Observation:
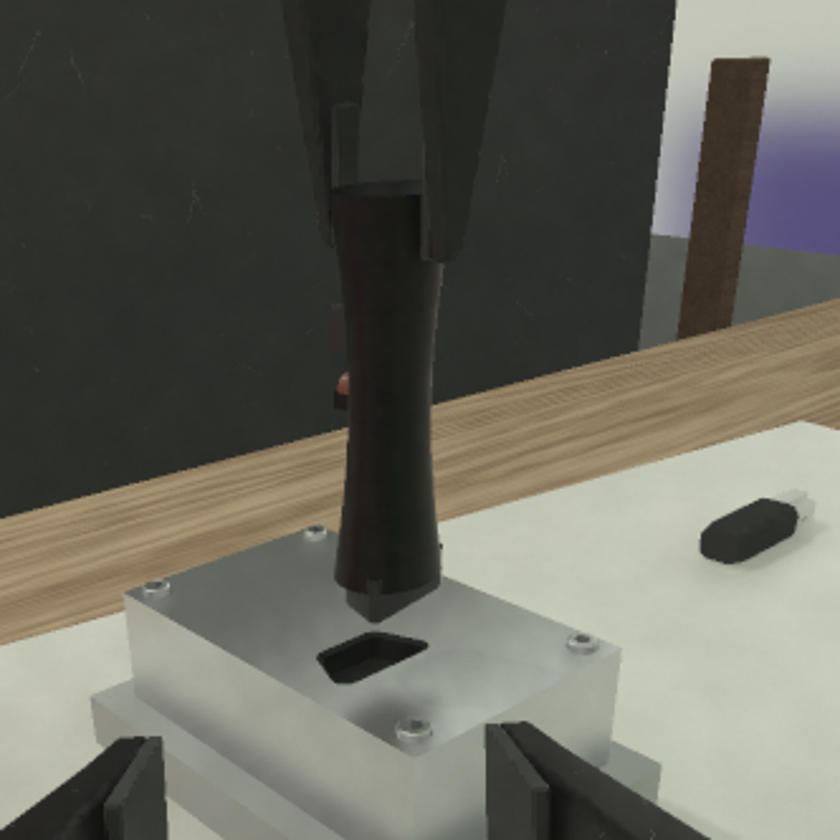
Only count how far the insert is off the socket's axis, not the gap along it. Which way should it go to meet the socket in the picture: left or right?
Left

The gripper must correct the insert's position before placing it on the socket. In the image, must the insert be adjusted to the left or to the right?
To the left

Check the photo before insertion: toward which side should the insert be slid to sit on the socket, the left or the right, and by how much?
The left, 4 mm

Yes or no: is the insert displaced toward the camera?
Yes

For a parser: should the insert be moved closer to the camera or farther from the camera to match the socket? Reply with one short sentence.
It should be moved farther from the camera.

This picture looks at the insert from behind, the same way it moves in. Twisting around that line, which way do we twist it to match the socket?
Clockwise.

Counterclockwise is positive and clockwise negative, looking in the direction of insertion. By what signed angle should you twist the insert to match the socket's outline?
-9°
